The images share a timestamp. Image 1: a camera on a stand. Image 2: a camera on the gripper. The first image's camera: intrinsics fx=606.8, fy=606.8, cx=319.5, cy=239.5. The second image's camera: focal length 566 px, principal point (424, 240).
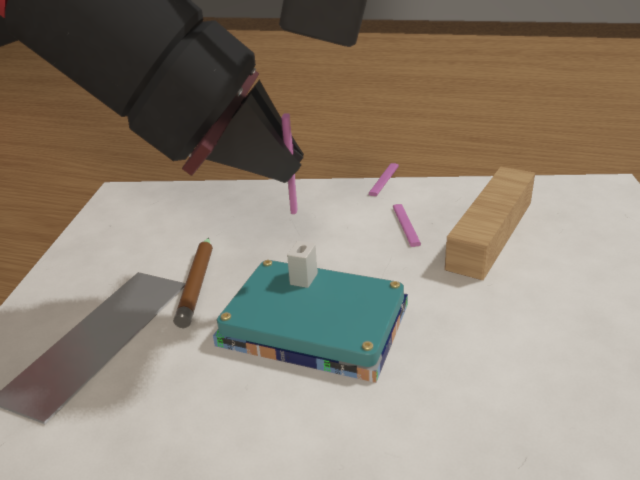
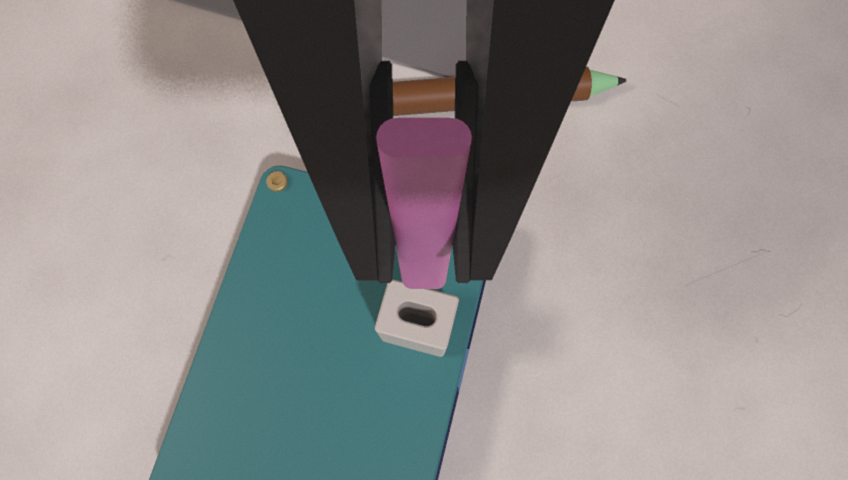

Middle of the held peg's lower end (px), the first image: (294, 211)
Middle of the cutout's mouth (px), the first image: (301, 248)
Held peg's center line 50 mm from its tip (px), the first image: (287, 131)
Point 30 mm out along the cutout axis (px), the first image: (297, 205)
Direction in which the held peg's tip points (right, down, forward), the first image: [0.06, 0.85, 0.53]
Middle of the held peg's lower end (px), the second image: (424, 279)
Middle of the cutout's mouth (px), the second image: (417, 313)
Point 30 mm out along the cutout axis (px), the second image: (415, 288)
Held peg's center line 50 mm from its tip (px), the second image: (424, 176)
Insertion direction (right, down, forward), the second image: [0.00, 0.27, 0.96]
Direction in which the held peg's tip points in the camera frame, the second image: [0.00, 0.27, 0.96]
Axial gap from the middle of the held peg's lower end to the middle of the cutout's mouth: 25.4 mm
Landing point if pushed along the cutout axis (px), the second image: (424, 302)
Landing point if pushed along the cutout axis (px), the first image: (297, 247)

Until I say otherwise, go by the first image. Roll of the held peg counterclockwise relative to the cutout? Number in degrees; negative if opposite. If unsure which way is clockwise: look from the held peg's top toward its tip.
+15

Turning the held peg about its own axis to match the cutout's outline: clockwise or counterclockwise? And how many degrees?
Clockwise, 15 deg

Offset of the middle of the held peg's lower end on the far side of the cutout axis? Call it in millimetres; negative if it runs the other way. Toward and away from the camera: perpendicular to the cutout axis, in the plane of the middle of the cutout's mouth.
+2.0

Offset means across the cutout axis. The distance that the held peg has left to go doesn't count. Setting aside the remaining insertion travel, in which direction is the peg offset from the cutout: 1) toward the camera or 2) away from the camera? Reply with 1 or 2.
2

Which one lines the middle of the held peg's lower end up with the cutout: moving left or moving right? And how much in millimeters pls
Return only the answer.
Right, 2.3 mm

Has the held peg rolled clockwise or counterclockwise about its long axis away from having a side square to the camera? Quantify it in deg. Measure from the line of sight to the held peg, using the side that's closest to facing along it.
Hard to tell from this view: somewhere between 20 deg clockwise and 13 deg counterclockwise. I'd look again from closer, or from another side.

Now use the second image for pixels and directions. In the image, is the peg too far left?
No

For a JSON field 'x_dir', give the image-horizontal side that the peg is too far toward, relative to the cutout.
right
